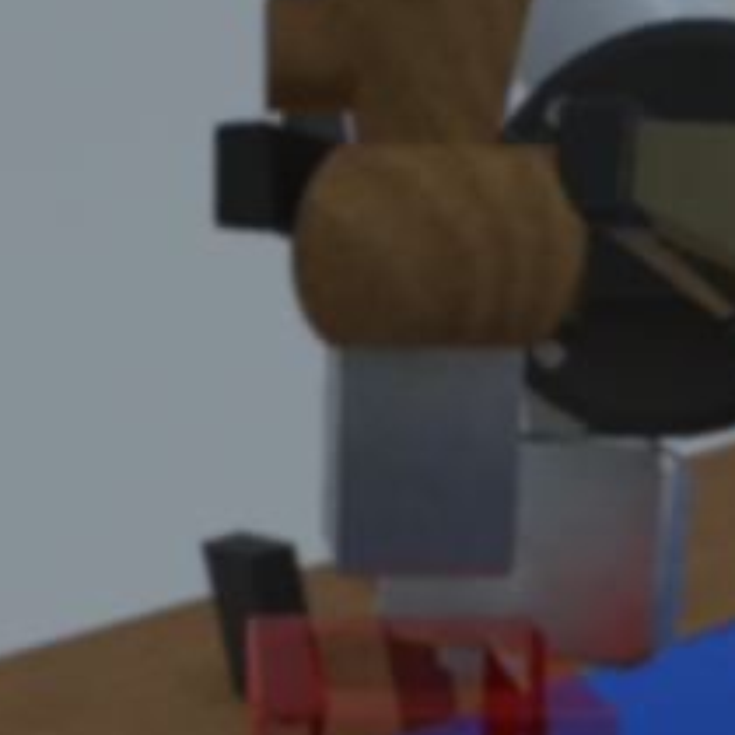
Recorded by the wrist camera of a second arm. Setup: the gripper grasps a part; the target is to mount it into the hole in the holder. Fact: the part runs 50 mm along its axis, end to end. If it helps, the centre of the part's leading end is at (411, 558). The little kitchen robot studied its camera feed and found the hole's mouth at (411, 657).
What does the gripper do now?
It's lined up and straight, so slide it straight in.
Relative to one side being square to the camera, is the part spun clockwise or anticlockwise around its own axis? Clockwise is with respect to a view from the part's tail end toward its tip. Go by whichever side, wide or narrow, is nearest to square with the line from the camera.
anticlockwise
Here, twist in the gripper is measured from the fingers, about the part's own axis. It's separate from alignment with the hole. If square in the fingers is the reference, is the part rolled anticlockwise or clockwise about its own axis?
anticlockwise
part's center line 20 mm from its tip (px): (419, 296)
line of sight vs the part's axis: 77°
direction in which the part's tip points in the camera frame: [0.00, 0.98, 0.20]
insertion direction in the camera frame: [0.00, 0.98, 0.20]
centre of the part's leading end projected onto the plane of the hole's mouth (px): (408, 657)
